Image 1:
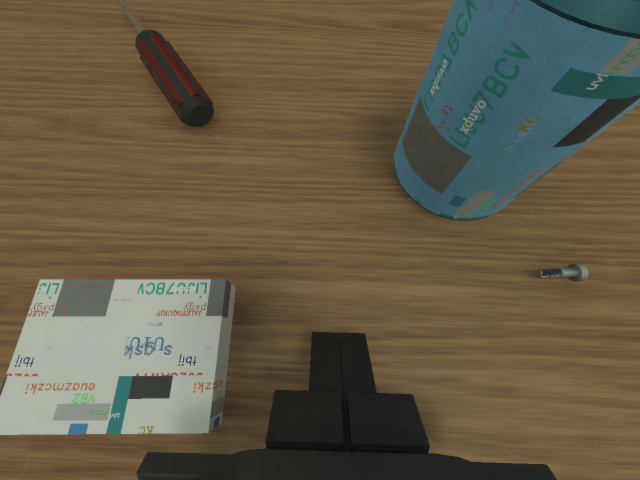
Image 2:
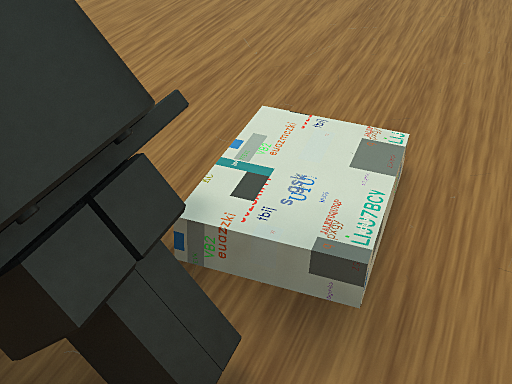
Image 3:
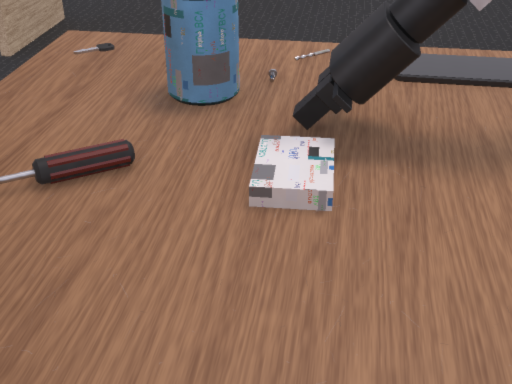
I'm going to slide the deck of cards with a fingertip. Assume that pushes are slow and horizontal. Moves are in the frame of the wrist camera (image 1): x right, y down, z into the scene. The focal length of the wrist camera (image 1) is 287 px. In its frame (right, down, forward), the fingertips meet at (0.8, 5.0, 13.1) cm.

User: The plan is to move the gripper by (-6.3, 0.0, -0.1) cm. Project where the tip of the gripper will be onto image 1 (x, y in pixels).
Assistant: (198, 349)

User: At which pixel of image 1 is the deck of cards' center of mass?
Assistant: (129, 349)

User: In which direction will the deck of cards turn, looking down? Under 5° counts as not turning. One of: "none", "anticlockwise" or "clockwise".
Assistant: none

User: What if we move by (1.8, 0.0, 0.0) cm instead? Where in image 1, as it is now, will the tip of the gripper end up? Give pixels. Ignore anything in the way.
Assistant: (375, 348)
